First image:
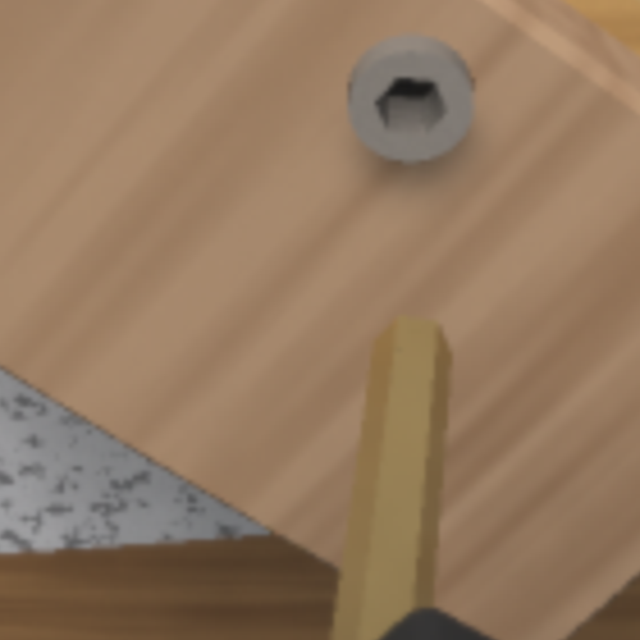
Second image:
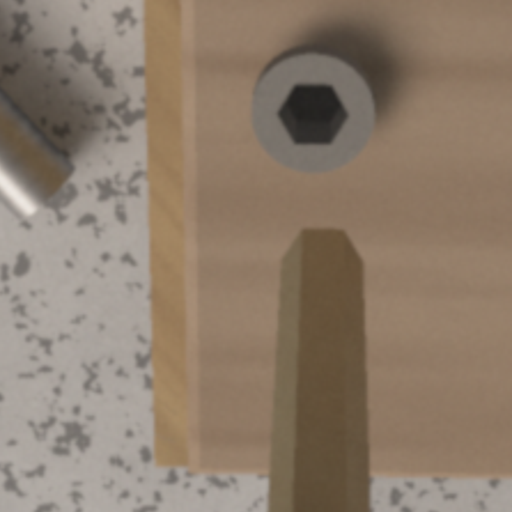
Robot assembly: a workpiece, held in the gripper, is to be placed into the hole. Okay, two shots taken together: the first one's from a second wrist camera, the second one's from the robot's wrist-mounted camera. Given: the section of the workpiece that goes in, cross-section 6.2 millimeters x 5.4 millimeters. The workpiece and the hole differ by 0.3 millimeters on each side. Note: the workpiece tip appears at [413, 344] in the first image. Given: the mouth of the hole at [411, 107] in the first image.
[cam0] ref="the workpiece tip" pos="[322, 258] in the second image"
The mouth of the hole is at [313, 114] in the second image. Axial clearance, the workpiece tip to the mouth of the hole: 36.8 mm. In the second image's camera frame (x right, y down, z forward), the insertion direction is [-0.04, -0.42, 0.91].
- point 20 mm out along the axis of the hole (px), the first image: [416, 219]
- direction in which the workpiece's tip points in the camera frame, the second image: [-0.04, -0.50, 0.86]

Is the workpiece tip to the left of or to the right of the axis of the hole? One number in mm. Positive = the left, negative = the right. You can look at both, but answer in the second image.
-1.3

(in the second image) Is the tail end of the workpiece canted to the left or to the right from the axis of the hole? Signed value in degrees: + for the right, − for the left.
0
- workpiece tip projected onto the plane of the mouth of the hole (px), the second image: [326, 113]

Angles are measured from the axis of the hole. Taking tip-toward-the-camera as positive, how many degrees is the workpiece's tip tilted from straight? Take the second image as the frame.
5 degrees

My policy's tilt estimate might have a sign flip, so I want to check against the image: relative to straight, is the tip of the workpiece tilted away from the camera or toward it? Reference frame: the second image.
The tip is tilted toward the camera.
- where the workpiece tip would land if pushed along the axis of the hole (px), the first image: [404, 117]
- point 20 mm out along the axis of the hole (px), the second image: [309, 185]
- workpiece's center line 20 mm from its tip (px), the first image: [396, 496]

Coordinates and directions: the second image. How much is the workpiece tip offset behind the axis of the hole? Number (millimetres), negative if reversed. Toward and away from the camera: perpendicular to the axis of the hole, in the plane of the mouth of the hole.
-0.2
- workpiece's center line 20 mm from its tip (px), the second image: [320, 398]

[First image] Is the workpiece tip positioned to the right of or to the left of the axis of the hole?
left

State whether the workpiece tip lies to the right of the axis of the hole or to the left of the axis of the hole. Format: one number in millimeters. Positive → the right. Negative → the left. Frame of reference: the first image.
-0.7
